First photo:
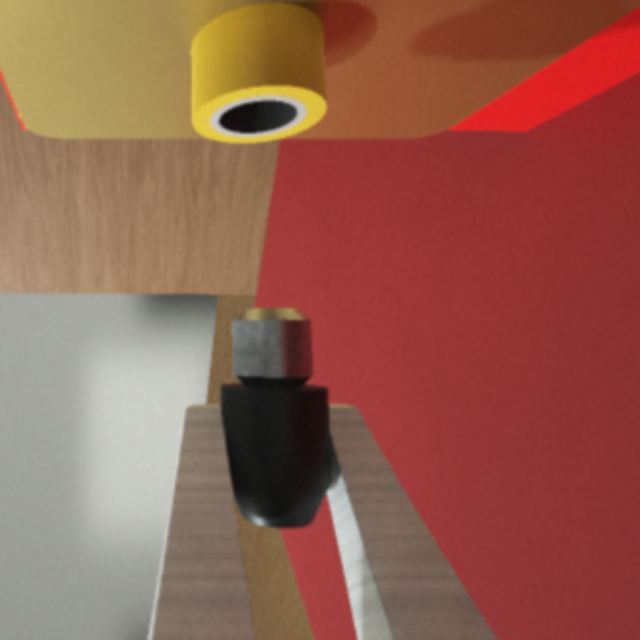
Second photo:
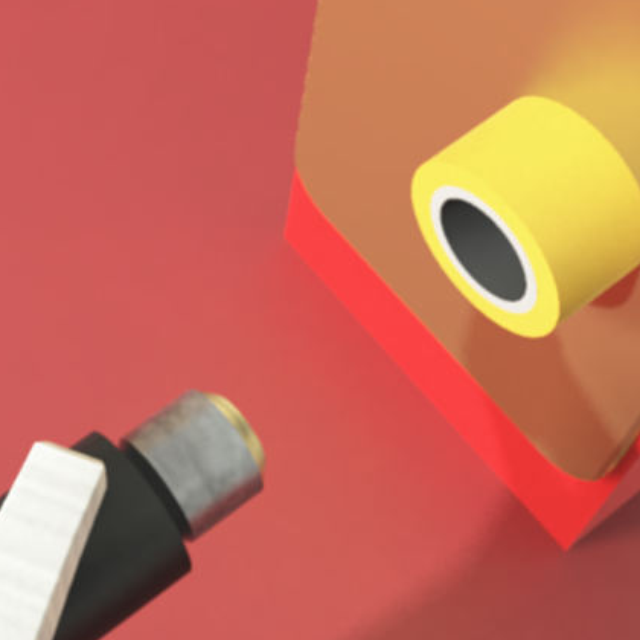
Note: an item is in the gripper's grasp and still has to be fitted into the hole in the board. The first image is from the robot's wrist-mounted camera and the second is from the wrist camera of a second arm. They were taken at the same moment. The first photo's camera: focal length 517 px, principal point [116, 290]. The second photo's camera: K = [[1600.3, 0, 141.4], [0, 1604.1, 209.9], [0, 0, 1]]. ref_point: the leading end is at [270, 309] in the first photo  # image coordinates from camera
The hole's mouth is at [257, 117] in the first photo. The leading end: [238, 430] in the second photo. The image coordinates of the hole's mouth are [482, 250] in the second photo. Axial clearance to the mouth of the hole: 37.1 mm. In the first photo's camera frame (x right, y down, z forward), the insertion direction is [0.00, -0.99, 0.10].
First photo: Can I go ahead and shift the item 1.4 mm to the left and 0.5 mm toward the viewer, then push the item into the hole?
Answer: Yes. It's already straight, so go ahead.

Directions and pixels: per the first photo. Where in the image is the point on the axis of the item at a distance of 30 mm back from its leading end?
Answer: [275, 476]

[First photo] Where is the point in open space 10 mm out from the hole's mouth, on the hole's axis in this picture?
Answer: [258, 168]

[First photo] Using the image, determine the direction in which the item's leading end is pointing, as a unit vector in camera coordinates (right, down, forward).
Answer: [0.00, -0.99, 0.10]

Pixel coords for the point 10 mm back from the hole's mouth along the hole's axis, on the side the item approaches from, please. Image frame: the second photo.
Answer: [419, 295]

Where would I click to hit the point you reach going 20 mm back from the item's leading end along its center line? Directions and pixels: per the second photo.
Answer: [96, 533]

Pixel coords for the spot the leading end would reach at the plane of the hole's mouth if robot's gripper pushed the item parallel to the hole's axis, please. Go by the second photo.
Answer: [479, 254]

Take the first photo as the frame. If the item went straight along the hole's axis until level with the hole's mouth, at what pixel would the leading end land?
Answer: [264, 118]

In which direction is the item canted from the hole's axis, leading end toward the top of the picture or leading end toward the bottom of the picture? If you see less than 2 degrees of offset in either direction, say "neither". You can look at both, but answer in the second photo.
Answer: neither
